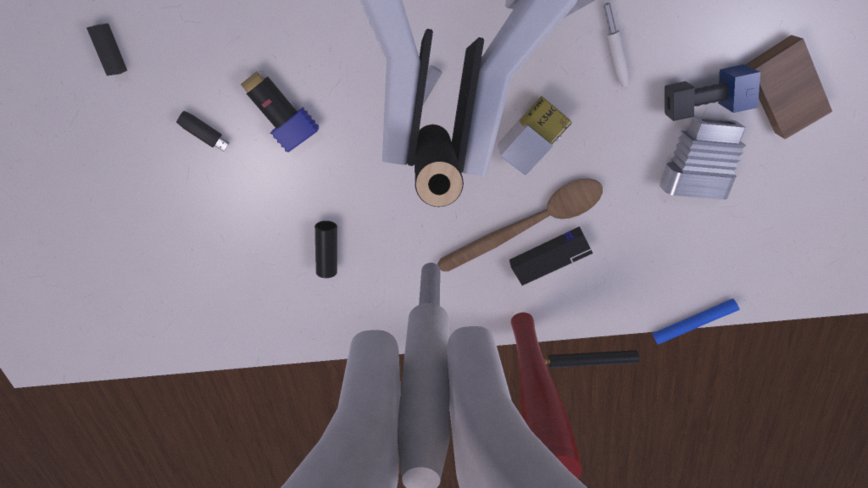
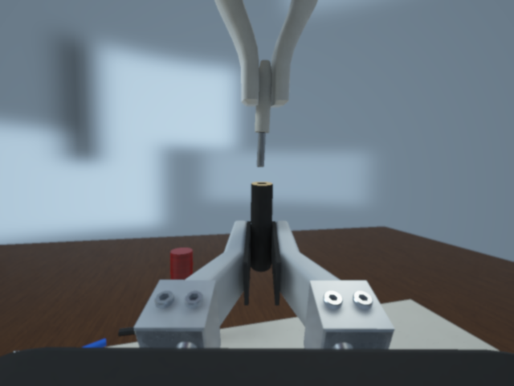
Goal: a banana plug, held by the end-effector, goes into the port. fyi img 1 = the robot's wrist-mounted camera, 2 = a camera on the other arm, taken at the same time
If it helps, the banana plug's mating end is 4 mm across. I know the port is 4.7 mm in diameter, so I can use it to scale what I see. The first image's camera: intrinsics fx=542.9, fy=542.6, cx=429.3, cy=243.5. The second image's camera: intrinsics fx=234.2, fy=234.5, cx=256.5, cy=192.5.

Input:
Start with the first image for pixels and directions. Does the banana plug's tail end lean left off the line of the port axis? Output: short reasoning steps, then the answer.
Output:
Tip at [430, 269]
50 mm back along its center line: [421, 465]
If it were straight, that would be at [443, 436]
The difference has a component of 24.8 px left
At about 7.73 px/mm, that's 24.8 / 7.73 = 3.2 mm
Its tail end leans asin(3.2 / 50) = 4° that way, so its tip points right
Answer: Yes

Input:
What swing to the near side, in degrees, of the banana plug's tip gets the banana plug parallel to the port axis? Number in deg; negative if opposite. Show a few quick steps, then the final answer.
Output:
Tip at [430, 269]
50 mm back along its center line: [421, 465]
If it were straight, that would be at [443, 436]
The difference has a component of 28.1 px to the far side
At about 6.01 px/mm, that's 28.1 / 6.01 = 4.7 mm
Its tail end leans asin(4.7 / 50) = 5° that way, so its tip points to the near side
Answer: -5

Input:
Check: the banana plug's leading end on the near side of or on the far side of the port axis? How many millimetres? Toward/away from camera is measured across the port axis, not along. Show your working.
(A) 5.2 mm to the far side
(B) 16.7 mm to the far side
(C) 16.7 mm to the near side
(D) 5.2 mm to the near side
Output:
The first image: tip at [430, 269], port at [439, 184]
The second image: tip at [260, 167], port at [261, 183]
Let g be the gap along the axis, d the offset away from the first image's camera, and s the offset to the right in the first image
s ≈ -3.7 mm
In the first image it looks 17.4 mm out along the axis: 0.28 g + 0.96 d + 0.05 s = 17.4
In the second image it looks 8.5 mm out along the axis: 0.98 g + 0.17 d - 0.05 s = 8.5
Solving: g = 5.6 mm, d = 16.7 mm
Answer: B
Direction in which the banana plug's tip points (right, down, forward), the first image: [0.03, -0.47, 0.88]
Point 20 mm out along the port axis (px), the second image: [262, 138]
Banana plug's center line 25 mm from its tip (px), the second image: [262, 118]
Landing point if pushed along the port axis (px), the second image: [260, 177]
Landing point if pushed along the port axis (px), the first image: [430, 258]
